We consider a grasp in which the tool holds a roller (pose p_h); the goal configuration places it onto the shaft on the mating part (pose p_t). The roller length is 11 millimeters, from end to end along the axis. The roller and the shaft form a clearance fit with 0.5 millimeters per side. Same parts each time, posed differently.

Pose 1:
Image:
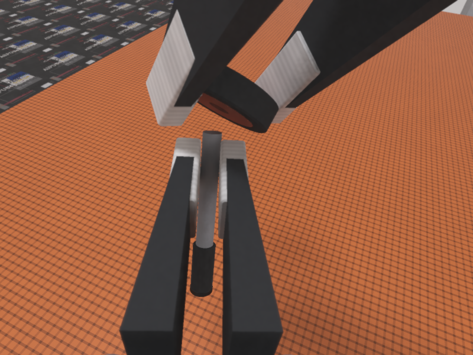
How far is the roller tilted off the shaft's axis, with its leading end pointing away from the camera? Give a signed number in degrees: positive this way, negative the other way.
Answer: -16

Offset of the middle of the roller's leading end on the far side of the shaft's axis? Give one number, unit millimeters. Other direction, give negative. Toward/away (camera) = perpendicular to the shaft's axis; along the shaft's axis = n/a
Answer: 0

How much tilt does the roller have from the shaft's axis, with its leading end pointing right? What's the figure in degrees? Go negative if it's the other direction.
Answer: -24
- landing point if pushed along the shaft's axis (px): (216, 132)
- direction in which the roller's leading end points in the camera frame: [-0.48, 0.88, 0.00]

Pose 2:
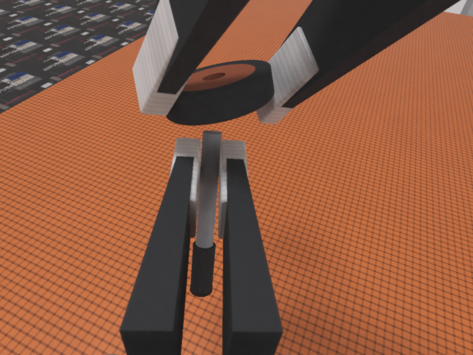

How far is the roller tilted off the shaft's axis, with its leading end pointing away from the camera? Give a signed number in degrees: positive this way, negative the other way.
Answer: 12

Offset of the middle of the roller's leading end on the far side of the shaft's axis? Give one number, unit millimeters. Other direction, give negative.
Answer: -4

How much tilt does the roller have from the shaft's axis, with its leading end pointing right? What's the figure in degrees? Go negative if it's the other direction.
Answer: 17
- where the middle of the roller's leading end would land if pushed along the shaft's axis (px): (217, 134)
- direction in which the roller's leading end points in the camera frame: [0.20, 0.85, 0.49]

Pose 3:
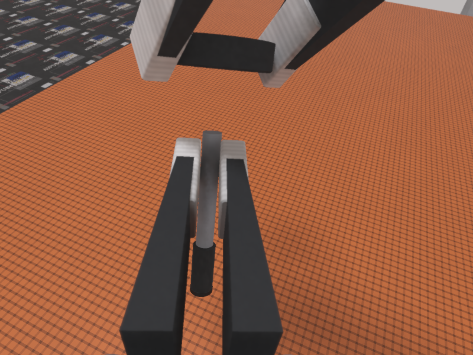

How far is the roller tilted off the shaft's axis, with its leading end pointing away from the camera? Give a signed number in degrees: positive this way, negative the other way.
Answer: 0

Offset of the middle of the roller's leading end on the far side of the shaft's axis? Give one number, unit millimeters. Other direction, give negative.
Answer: 0

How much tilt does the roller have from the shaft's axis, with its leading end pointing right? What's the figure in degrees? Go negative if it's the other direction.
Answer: 0
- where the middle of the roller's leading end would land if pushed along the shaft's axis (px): (212, 132)
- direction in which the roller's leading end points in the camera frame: [-0.09, 0.95, 0.31]
